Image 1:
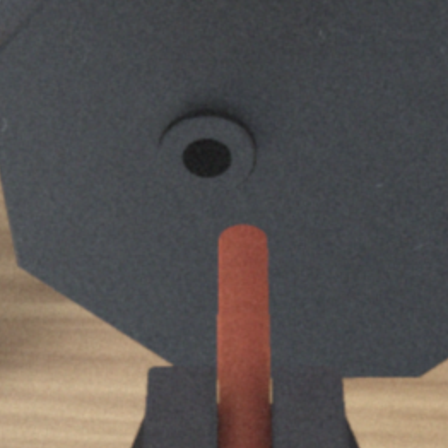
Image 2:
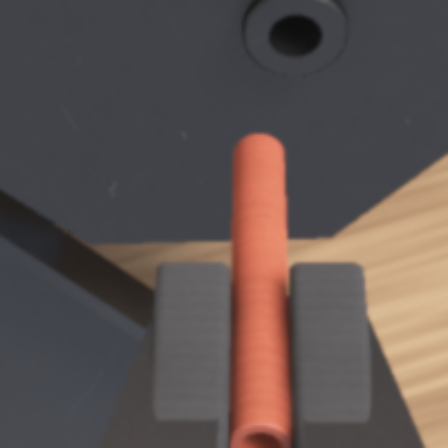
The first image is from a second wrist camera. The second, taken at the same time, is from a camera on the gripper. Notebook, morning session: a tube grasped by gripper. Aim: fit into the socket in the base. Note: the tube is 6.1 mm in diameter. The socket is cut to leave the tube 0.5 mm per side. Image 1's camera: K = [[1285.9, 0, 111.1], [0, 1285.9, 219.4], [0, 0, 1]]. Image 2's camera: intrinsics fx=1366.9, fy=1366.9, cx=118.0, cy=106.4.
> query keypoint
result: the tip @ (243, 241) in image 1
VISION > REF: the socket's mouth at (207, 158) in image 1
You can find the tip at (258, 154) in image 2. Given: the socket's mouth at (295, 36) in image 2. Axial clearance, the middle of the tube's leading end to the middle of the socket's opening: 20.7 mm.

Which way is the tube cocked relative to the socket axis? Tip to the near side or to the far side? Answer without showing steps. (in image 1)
Near side

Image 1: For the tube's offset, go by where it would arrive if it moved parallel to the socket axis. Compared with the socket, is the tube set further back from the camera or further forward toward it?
Further forward
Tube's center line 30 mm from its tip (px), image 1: (244, 437)
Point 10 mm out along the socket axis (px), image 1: (205, 203)
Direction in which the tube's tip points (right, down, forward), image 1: [0.06, -0.72, 0.69]
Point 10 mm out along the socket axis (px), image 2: (298, 83)
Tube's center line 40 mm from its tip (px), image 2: (260, 392)
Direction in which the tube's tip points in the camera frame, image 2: [0.08, -0.56, 0.83]
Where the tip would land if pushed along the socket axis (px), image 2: (256, 51)
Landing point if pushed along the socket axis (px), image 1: (243, 144)
